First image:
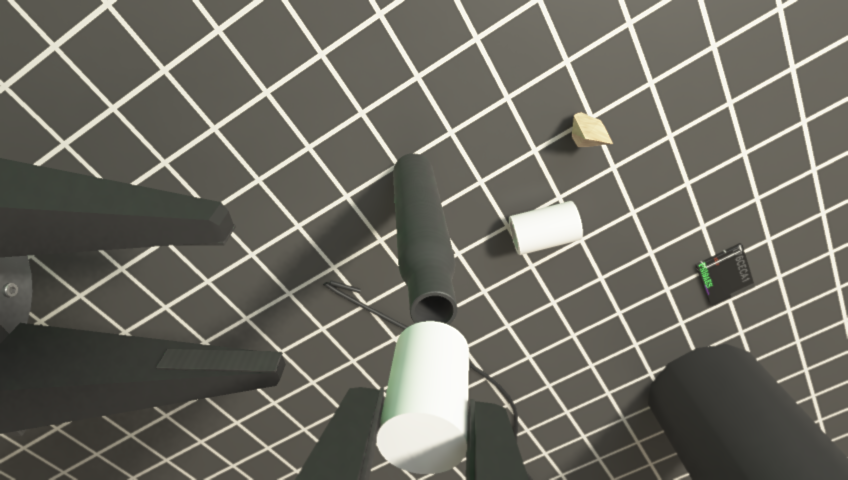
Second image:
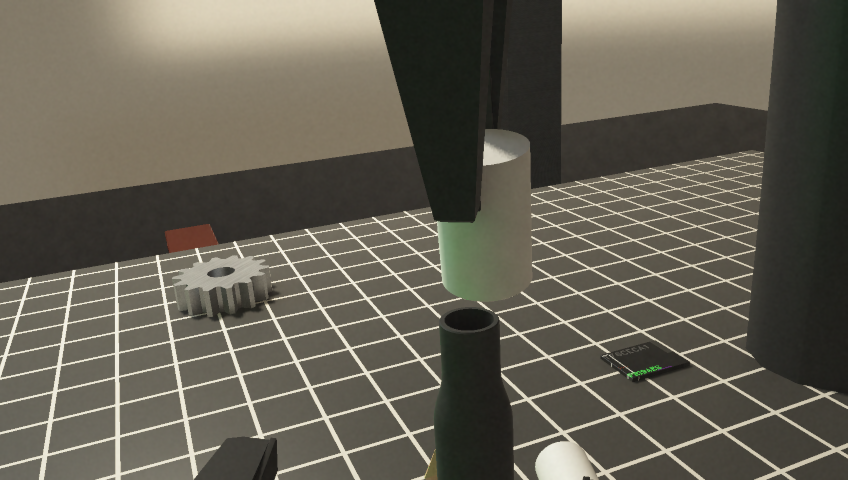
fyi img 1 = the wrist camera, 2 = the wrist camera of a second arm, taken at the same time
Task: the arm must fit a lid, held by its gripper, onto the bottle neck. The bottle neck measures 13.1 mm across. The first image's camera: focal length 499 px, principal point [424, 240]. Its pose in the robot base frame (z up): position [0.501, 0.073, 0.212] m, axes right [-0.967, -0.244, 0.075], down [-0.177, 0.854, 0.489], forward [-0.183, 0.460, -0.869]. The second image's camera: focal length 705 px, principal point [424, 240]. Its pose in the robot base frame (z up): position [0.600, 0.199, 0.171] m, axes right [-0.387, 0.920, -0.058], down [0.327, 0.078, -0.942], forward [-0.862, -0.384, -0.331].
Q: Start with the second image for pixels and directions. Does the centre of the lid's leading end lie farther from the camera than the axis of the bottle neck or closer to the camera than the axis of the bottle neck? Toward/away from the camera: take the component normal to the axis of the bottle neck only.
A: closer
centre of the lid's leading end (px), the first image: [432, 349]
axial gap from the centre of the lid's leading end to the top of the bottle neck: 10 mm

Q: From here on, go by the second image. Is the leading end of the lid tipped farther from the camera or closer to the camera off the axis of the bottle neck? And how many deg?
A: farther, 9.3°

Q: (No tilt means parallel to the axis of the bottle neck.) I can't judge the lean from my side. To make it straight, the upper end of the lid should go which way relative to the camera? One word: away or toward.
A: away
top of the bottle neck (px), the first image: [434, 311]
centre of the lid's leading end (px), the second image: [486, 277]
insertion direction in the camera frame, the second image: [0.06, 0.94, 0.33]
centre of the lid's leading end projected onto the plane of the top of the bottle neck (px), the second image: [488, 322]
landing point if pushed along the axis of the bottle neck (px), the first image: [428, 324]
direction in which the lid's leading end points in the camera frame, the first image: [0.09, -0.48, 0.87]
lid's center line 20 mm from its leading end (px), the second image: [482, 190]
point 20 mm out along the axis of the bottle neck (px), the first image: [441, 363]
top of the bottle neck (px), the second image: [469, 319]

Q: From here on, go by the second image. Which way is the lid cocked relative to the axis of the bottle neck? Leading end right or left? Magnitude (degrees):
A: right, 1.2°

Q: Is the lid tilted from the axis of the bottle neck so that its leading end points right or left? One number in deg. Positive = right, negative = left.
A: 1.2
